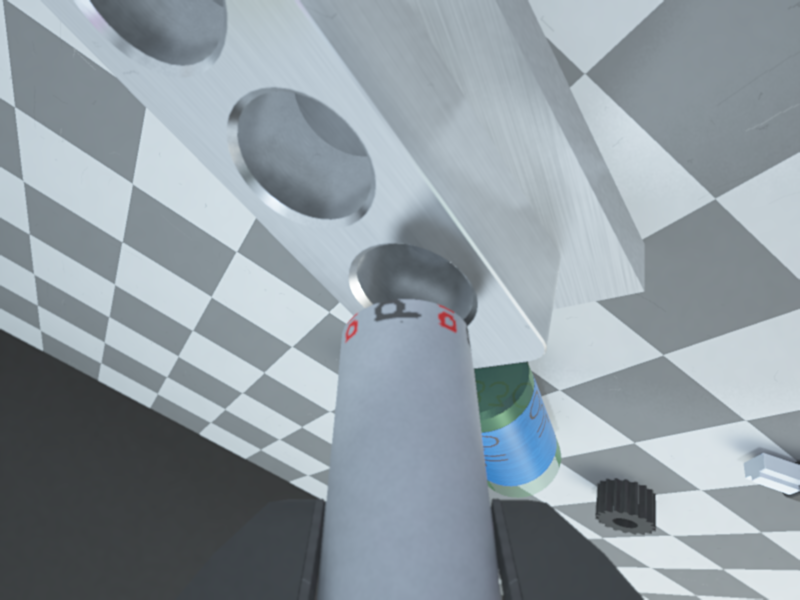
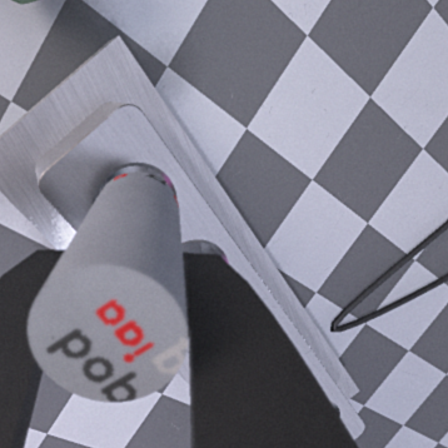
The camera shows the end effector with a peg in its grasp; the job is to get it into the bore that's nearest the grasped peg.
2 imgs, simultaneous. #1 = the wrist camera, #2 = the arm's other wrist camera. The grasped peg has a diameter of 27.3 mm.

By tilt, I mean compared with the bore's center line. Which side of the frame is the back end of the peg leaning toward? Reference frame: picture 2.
Left
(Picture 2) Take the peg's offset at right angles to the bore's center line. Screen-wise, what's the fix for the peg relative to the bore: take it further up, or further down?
Take it further down on the screen.
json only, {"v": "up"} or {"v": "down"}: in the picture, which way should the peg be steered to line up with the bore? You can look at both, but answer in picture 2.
{"v": "down"}
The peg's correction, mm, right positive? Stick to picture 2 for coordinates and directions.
2.5 mm
